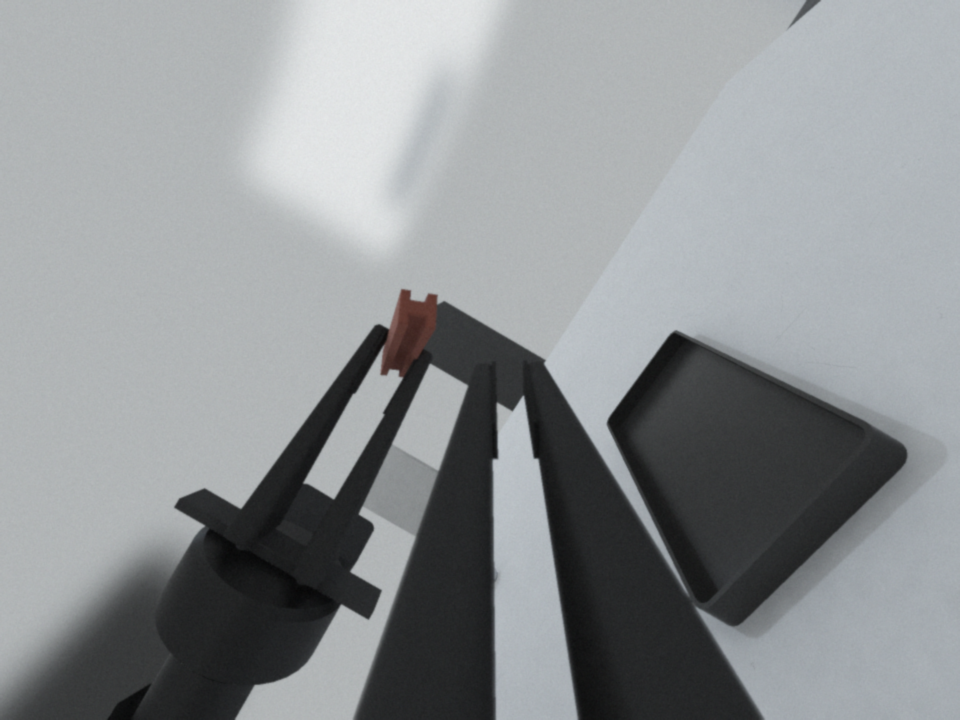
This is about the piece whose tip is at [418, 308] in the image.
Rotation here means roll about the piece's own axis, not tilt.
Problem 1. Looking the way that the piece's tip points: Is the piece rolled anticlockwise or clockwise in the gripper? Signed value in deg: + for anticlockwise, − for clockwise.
-26.5
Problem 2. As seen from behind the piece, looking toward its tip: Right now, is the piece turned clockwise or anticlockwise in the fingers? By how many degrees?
26.5° clockwise
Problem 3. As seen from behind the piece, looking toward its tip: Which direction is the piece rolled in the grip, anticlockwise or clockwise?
Clockwise
